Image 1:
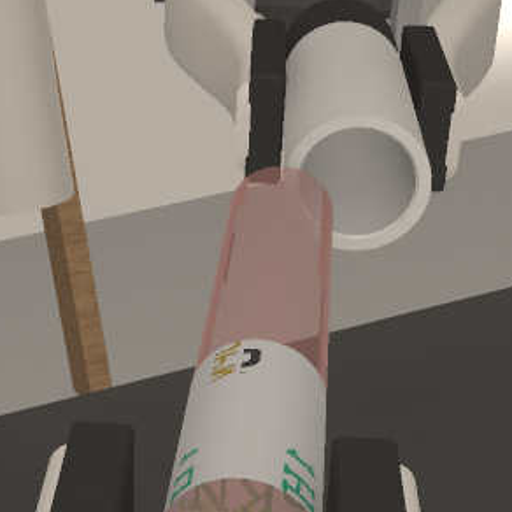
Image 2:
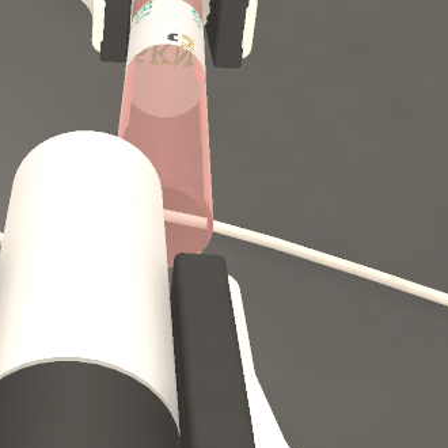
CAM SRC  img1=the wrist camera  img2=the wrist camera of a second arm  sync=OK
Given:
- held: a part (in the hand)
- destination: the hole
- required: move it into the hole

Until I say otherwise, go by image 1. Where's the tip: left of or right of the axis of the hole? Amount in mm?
left, 12 mm

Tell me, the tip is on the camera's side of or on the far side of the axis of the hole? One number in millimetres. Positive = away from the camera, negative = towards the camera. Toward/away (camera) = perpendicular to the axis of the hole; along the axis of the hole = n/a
3

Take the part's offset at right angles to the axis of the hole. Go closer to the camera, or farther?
Closer.

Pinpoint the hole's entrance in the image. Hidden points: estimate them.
(357, 184)

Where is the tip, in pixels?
(281, 211)

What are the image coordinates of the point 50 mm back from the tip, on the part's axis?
(260, 376)

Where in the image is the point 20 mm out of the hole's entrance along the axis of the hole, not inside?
(365, 239)

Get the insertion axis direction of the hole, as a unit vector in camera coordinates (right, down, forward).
[0.07, -0.46, 0.88]

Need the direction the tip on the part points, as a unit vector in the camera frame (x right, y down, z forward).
[0.12, -0.46, 0.88]

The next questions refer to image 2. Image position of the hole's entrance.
(86, 197)

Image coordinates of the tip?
(159, 227)

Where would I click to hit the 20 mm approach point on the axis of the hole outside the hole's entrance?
(89, 136)

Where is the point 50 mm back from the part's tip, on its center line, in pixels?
(164, 92)

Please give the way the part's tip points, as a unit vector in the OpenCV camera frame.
[-0.16, 0.44, -0.88]

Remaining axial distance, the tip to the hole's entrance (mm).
1 mm

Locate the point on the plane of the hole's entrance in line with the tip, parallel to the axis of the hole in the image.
(159, 229)

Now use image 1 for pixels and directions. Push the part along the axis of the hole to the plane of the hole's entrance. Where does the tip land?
(281, 210)

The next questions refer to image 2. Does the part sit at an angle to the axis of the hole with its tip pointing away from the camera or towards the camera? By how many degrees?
0 degrees

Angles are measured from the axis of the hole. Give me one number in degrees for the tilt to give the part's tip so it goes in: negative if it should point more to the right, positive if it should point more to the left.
-3°

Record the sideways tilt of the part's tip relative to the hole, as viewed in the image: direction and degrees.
Left, 3°
